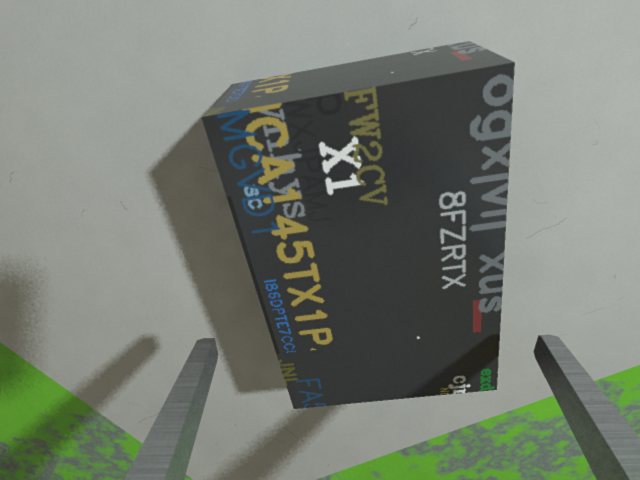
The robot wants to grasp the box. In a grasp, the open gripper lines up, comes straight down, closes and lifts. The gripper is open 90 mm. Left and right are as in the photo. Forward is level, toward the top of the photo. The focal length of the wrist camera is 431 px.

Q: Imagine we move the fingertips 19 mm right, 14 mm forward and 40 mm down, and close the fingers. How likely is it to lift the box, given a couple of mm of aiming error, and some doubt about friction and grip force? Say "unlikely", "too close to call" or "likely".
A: unlikely

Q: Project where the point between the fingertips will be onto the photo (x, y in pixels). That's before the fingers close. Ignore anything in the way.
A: [420, 232]

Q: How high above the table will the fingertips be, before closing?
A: 6 mm

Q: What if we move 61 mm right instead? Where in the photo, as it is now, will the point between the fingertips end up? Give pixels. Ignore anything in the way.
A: [590, 348]

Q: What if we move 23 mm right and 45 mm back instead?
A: [435, 443]

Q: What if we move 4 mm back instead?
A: [373, 354]
